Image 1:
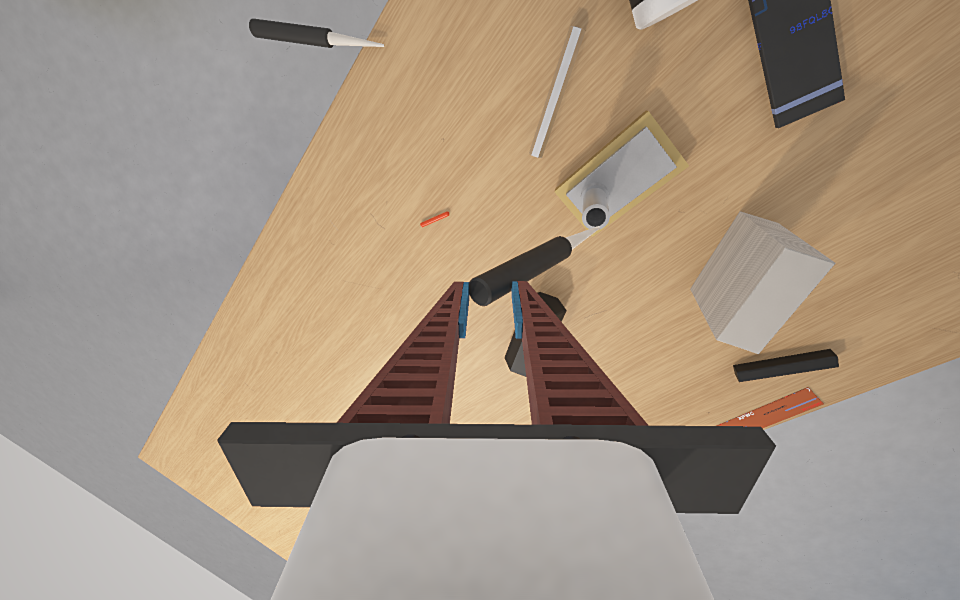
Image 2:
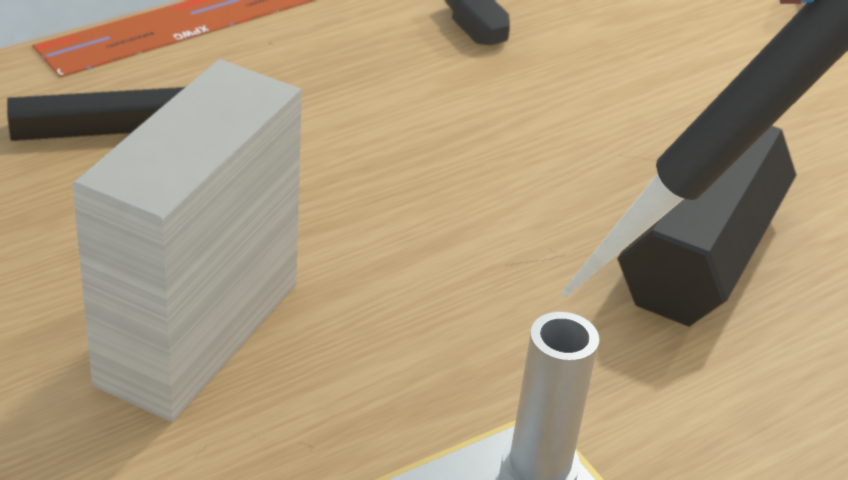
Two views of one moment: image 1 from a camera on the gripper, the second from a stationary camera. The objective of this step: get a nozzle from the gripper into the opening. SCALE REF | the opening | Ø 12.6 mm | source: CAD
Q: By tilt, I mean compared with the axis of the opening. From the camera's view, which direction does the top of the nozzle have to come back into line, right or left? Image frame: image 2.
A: Left
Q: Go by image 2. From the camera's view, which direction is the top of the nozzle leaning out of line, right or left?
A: Right
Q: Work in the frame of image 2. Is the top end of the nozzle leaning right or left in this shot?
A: Right.
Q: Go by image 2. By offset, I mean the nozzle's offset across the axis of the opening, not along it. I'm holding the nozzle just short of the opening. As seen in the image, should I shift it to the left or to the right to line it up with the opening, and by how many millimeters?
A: To the right, 2.1 mm
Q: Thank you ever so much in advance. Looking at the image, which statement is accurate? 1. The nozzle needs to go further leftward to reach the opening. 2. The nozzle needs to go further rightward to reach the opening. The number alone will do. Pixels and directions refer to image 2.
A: 2
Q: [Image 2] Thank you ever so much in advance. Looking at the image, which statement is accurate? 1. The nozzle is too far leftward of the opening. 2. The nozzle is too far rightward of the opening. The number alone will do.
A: 1
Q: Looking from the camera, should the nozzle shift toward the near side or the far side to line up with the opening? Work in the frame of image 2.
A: Near side
